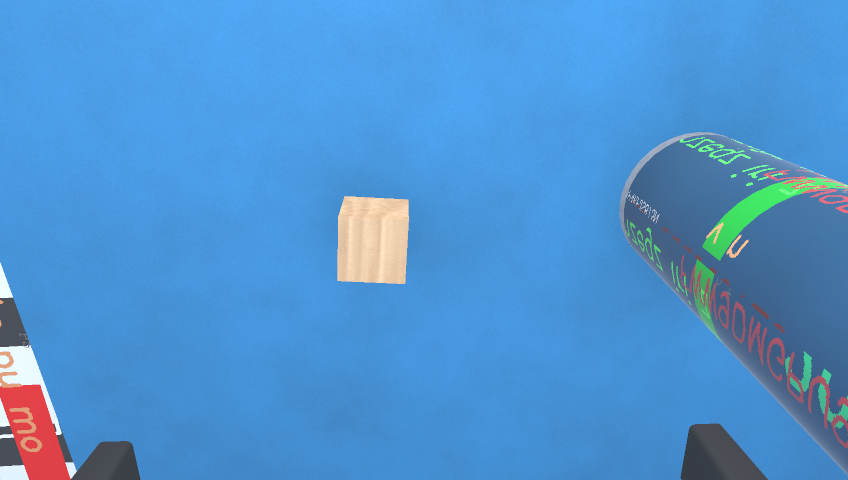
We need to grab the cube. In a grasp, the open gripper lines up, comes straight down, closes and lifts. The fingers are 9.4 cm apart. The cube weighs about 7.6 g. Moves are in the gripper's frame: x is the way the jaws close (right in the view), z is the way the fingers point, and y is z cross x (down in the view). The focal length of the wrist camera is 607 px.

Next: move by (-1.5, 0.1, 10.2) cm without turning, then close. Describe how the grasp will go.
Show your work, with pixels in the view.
Open fingertips: (220, 251) and (507, 245)
Their height above the table: 2.8 cm
Way in: clear.
Between the pads: nothing. They close 0.4 cm short of it.
Answer: The fingers miss it, and close on air.
